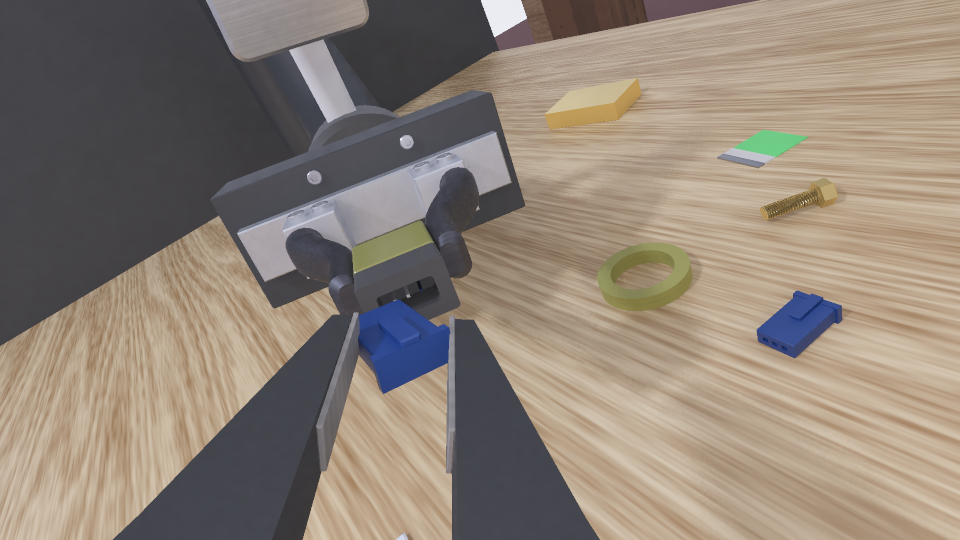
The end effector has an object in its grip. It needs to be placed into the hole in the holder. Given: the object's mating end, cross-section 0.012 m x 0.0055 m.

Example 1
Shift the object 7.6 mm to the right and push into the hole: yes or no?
No. Tilt the object's tail end 16.1° to the left and 4.9° further from the camera, pivoting on its tip. Turn it 7.8° anticlockwise, as seen from its tail end. Then make that move, and guide it straight in.

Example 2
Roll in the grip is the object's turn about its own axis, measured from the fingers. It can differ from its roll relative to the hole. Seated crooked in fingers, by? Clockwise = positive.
-17.7°

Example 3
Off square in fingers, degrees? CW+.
-17.7°
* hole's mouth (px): (409, 298)
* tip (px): (375, 322)
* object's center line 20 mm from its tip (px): (414, 358)
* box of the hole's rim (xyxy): [375, 274, 442, 322]
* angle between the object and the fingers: 29.6°
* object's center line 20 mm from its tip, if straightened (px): (383, 377)
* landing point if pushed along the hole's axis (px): (373, 307)
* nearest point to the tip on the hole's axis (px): (413, 312)
